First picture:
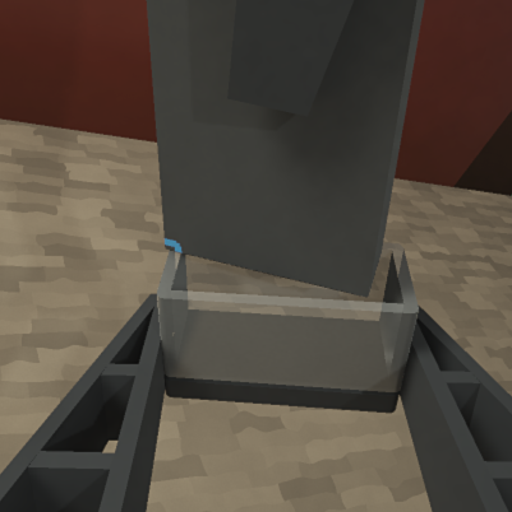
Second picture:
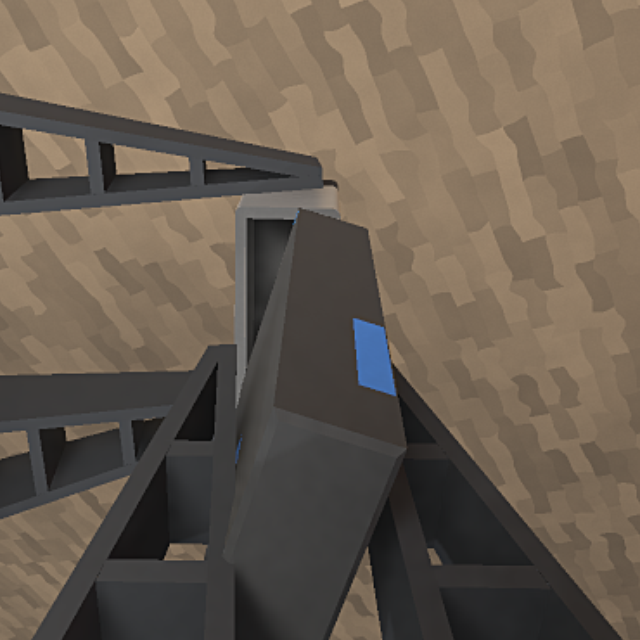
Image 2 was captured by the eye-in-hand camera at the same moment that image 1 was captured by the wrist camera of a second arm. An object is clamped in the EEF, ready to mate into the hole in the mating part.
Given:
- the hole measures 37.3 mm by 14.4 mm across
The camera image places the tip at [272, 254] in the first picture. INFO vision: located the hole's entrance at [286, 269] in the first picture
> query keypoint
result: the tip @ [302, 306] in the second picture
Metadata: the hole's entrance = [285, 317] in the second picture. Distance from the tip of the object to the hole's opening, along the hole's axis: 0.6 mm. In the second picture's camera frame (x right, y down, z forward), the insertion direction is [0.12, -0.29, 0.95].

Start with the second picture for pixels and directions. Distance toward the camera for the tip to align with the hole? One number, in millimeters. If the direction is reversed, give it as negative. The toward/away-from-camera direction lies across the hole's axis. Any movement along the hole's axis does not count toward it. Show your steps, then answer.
The second picture: tip at [302, 306], hole at [285, 317]
The first picture: tip at [272, 254], hole at [286, 269]
Let g be the gap along the axis, d the offset away from the second picture's camera, and s the offset to the right in the second picture
s ≈ 3.0 mm
In the second picture it looks -2.4 mm out along the axis: 0.37 g + 0.93 d - 0.02 s = -2.4
In the first picture it looks 2.4 mm out along the axis: 0.79 g - 0.03 d + 0.62 s = 2.4
Solving: g = 0.6 mm, d = -2.7 mm
Answer: -2.7

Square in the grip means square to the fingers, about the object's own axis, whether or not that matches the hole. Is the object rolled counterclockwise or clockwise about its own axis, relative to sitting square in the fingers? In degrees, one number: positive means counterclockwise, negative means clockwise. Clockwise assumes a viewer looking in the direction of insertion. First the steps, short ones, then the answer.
Across its tip, its midline runs from [274, 297] to [331, 315]
Square in the fingers, that would run from [272, 304] to [333, 307]
So it's rolled about 16° clockwise
Answer: -16

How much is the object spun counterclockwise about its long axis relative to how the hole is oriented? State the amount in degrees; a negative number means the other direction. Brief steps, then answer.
Across its tip, its midline runs from [274, 297] to [331, 315]
Matched to the hole, that would run from [272, 305] to [333, 307]
So it's rolled about 16° clockwise
Answer: -16
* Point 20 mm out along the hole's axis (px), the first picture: [293, 165]
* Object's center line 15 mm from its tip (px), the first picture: [276, 179]
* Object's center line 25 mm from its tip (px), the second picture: [298, 365]
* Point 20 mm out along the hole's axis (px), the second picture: [279, 363]
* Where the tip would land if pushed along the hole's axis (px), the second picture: [302, 305]
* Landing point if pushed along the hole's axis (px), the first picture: [272, 256]
